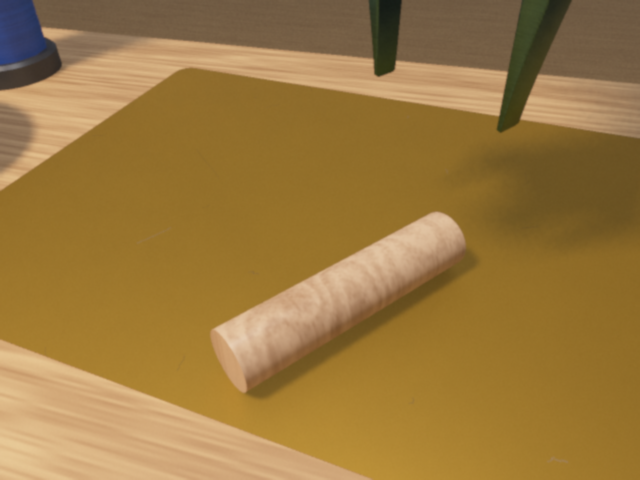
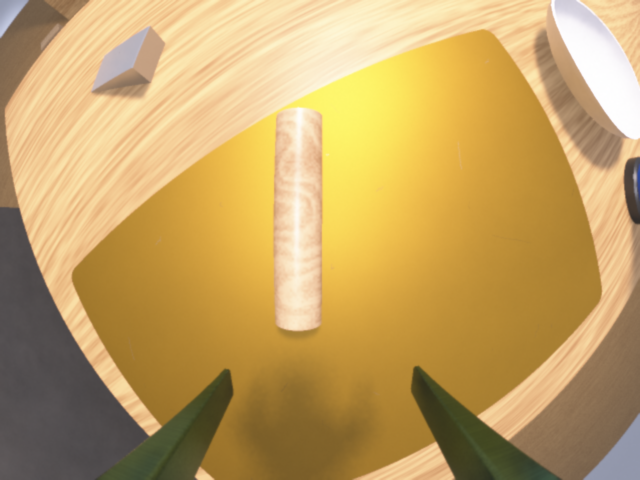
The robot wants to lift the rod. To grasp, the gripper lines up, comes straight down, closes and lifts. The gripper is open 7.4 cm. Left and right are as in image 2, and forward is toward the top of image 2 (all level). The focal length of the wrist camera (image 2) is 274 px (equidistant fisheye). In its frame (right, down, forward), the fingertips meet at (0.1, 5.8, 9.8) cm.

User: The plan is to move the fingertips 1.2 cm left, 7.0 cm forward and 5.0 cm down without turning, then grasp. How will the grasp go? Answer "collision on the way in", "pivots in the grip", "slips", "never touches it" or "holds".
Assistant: never touches it

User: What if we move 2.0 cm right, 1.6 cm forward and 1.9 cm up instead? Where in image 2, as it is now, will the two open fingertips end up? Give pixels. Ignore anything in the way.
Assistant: (268, 375) and (483, 358)

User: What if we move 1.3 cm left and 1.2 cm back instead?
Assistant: (208, 400) and (379, 404)

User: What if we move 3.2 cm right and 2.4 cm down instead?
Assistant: (311, 358) and (454, 347)
